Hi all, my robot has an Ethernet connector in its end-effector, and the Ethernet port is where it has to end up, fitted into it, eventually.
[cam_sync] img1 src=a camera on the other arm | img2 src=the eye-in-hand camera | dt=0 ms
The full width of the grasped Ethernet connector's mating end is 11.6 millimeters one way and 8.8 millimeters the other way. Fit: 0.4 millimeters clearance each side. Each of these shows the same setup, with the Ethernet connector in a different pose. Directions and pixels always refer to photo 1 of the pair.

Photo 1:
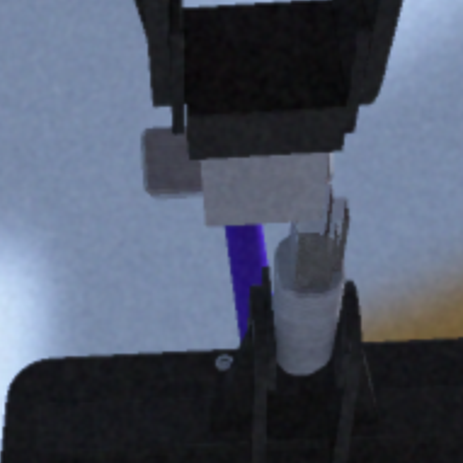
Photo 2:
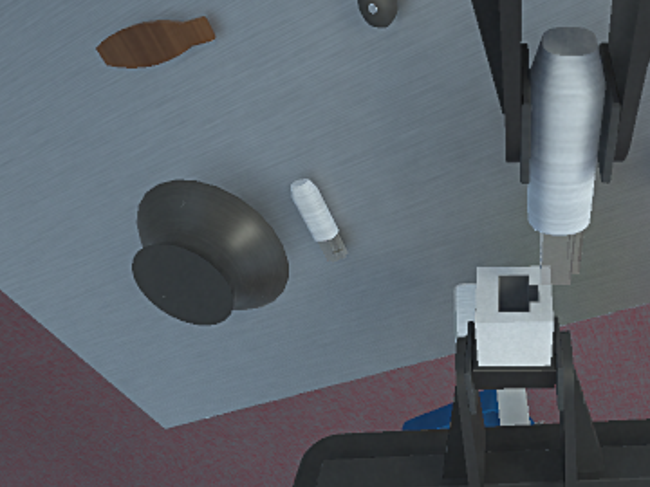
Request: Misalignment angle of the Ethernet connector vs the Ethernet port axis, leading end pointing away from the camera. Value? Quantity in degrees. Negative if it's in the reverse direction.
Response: 0
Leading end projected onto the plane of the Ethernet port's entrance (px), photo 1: [318, 180]
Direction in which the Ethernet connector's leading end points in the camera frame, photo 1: [-0.05, -0.46, -0.88]

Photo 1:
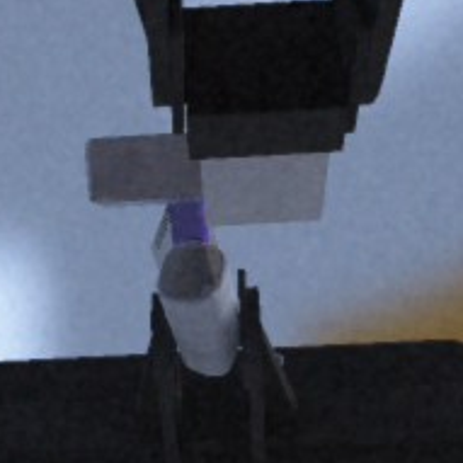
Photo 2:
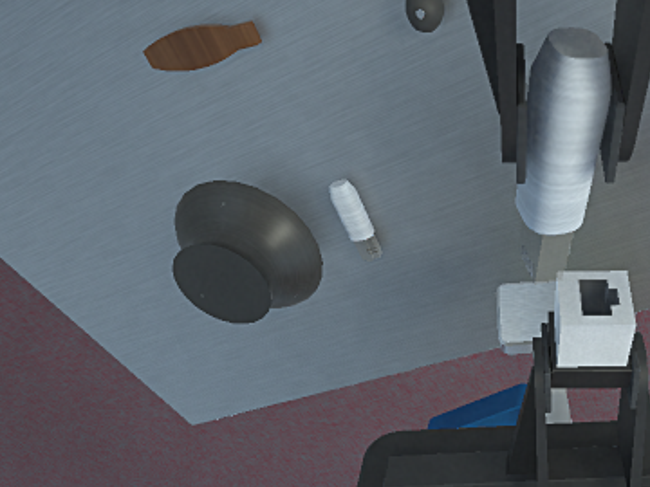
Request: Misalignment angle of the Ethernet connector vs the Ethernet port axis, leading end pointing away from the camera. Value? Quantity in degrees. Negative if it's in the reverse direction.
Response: -1
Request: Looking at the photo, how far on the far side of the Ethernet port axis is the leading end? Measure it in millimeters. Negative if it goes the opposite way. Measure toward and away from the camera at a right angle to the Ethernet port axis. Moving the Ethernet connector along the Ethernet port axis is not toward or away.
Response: 2
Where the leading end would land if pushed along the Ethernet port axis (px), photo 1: [171, 175]
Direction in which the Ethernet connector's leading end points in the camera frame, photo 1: [-0.15, -0.45, -0.88]

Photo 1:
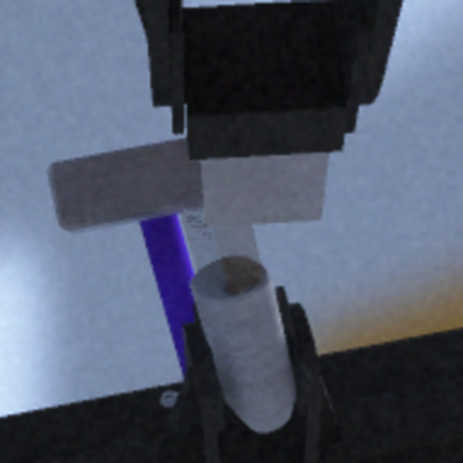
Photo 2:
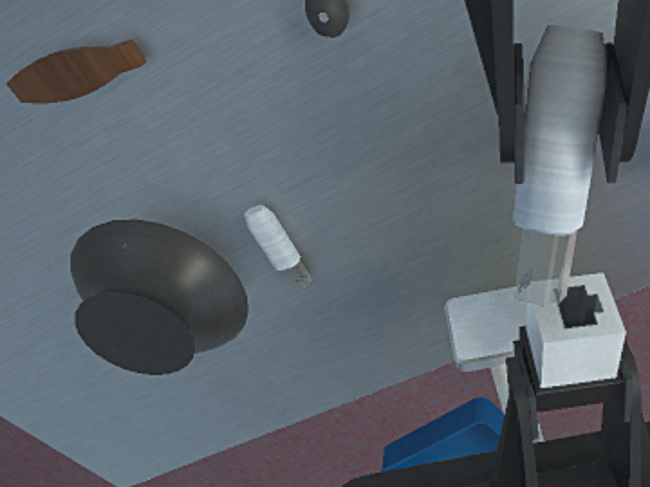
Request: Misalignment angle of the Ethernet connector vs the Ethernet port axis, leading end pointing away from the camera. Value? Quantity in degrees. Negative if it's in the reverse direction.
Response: 22
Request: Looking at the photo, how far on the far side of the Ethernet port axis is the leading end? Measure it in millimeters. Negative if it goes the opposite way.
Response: -1
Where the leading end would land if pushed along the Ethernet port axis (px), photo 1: [208, 182]
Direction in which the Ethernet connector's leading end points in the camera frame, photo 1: [-0.24, -0.75, -0.62]

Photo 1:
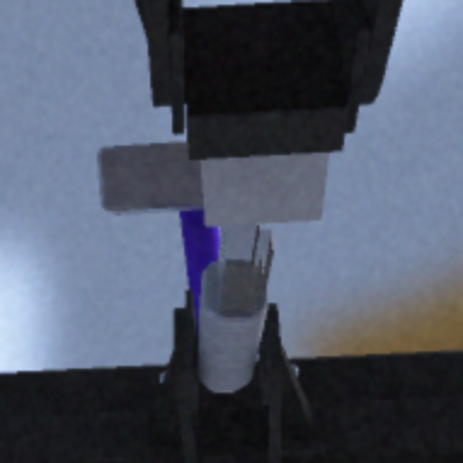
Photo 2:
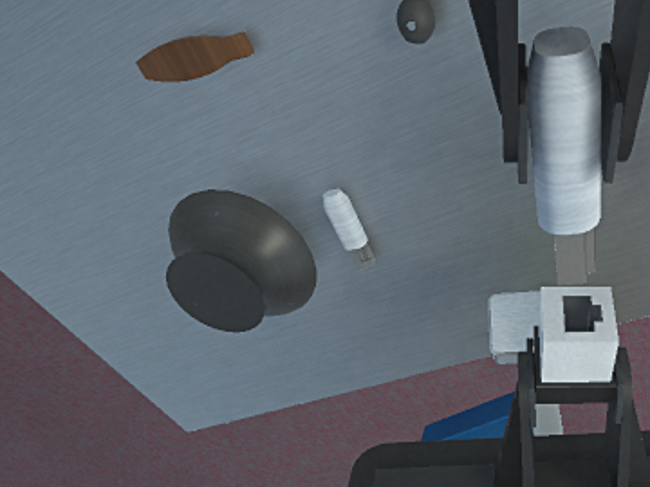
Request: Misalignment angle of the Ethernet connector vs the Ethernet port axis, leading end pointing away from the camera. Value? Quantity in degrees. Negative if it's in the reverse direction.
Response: 1
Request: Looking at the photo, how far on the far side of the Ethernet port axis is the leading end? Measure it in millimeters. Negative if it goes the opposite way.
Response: -1
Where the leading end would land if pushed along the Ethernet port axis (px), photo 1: [241, 182]
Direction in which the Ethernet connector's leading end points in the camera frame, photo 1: [0.05, -0.47, -0.88]

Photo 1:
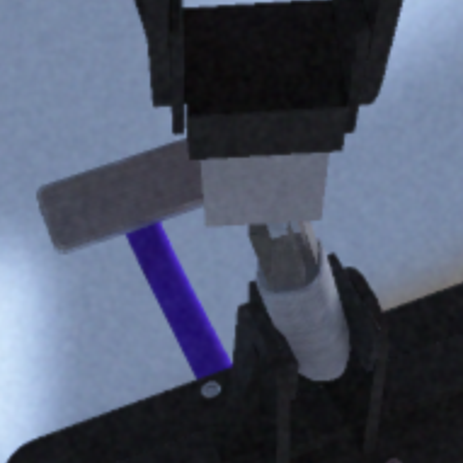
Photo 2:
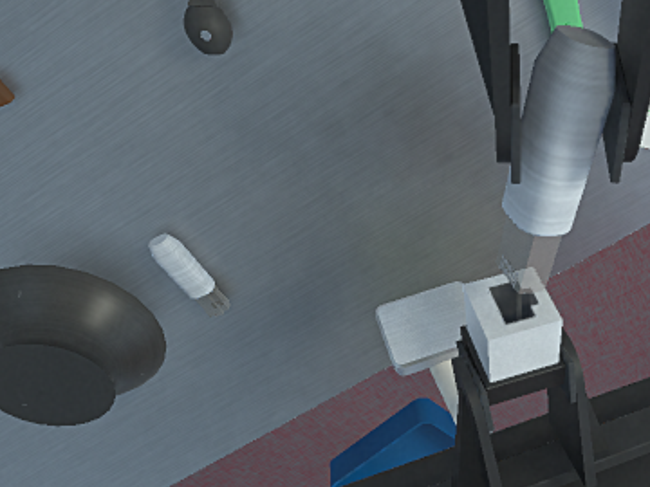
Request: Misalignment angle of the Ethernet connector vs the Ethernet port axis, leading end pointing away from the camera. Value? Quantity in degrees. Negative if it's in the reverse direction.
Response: 4
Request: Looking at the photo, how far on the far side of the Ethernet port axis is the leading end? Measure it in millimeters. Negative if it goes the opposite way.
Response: 1
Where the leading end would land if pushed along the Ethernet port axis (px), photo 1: [269, 174]
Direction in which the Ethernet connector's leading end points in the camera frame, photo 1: [-0.32, -0.51, -0.80]
